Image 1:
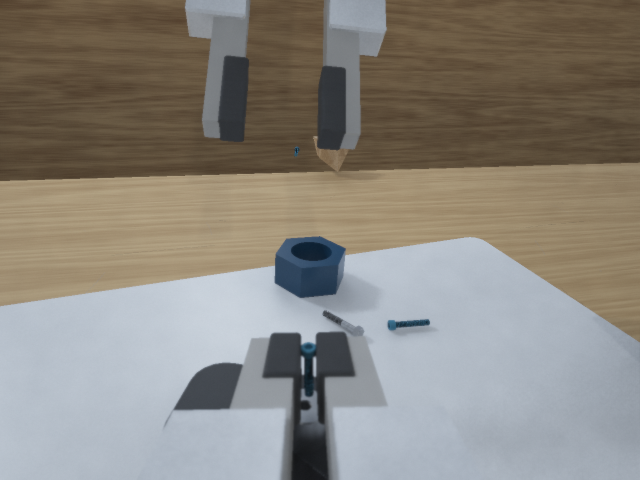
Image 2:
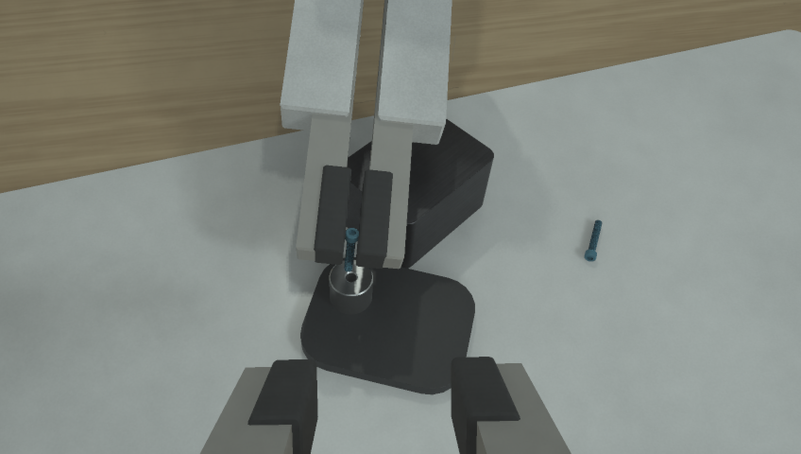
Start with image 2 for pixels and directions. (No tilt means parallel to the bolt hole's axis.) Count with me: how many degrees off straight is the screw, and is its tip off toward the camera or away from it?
3 degrees, toward the camera.

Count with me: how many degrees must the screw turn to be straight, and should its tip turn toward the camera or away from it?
3 degrees, away from the camera.

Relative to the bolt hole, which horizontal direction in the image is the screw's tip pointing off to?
Left

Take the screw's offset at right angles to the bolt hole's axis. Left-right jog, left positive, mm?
-1.0 mm

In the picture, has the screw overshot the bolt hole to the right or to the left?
It has overshot to the left.
